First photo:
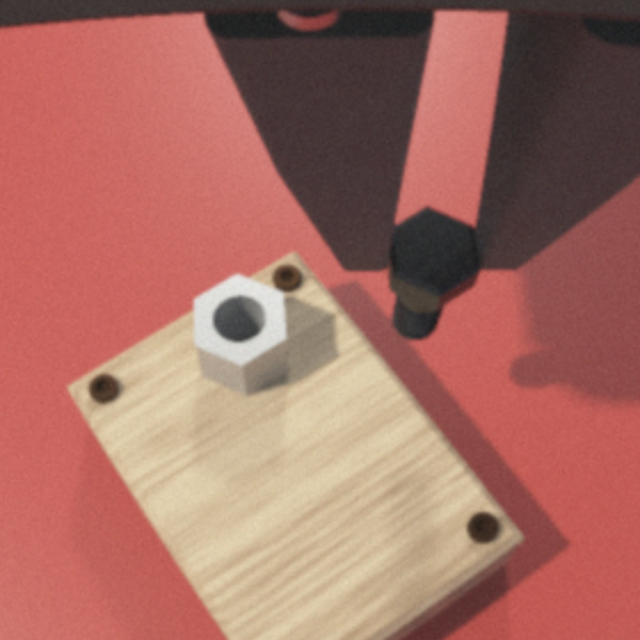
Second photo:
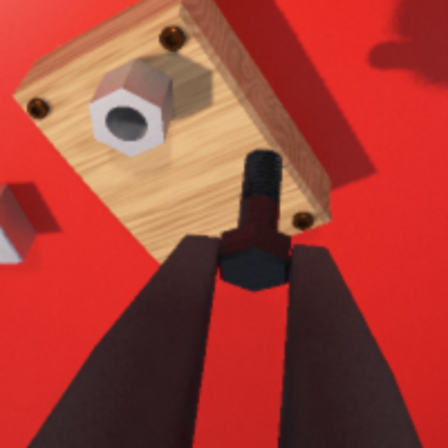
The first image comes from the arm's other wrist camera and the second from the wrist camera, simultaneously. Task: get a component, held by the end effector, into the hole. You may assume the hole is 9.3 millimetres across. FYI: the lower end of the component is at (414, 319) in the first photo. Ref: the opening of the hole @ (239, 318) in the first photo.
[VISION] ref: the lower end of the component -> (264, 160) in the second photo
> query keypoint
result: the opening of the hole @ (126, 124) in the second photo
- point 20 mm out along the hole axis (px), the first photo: (229, 255)
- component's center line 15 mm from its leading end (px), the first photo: (424, 284)
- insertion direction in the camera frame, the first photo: [0.00, 0.40, 0.92]
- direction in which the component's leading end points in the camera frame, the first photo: [0.00, 0.27, 0.96]
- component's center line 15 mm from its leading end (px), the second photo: (258, 218)
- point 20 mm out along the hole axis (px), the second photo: (101, 186)
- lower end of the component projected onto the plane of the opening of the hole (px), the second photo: (265, 148)
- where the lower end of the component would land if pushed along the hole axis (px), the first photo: (412, 331)
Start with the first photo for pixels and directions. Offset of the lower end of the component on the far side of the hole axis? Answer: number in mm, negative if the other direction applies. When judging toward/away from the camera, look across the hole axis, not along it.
-2.0
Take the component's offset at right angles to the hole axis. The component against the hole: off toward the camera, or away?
toward the camera
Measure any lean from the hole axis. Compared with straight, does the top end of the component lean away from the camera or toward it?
toward
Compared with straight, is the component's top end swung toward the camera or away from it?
The top end is swung toward the camera.
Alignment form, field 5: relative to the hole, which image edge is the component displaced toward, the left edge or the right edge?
Right edge
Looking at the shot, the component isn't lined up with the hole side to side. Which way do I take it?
Left
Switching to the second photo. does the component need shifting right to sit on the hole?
no
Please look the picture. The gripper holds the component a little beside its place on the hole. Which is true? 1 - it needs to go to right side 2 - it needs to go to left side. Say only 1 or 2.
2
